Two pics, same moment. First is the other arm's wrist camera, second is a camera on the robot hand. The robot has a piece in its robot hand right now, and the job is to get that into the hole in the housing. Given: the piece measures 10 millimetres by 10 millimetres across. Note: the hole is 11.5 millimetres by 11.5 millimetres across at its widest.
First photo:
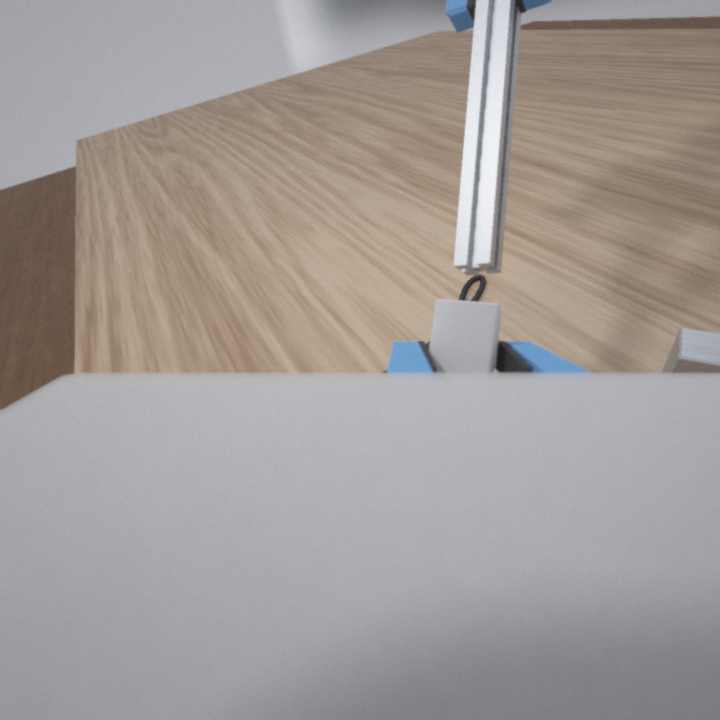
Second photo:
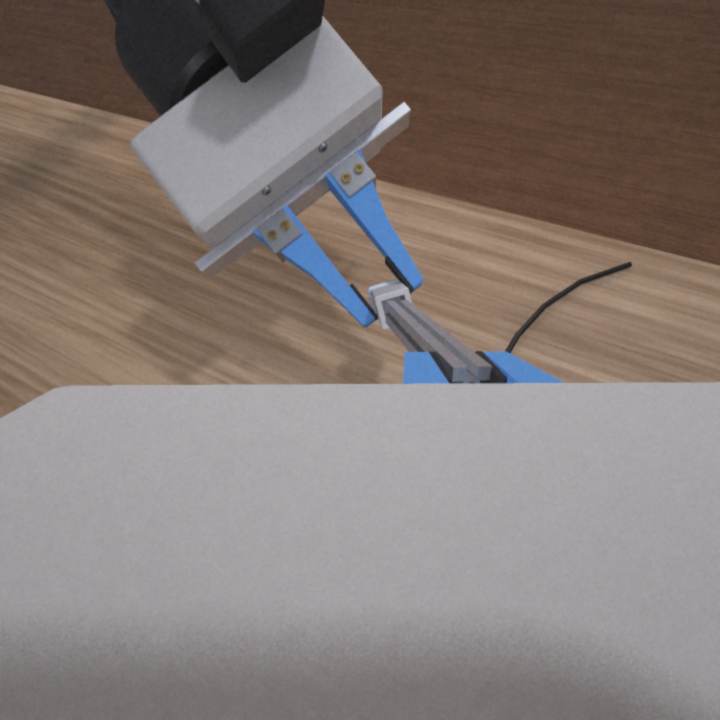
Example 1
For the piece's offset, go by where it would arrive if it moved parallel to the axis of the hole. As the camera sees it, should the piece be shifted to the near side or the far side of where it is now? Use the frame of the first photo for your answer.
the far side

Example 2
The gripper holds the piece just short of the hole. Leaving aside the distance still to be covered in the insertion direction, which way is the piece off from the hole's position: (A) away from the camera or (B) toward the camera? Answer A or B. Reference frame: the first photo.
B

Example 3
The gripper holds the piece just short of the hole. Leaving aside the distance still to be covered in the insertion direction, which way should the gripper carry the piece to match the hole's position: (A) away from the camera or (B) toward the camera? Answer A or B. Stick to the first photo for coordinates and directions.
A

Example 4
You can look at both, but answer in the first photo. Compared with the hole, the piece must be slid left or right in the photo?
Left

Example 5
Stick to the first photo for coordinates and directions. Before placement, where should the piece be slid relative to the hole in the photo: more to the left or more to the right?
It should be slid more to the left.

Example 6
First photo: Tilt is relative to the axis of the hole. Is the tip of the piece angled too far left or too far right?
Too far right

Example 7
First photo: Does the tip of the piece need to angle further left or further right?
Further left
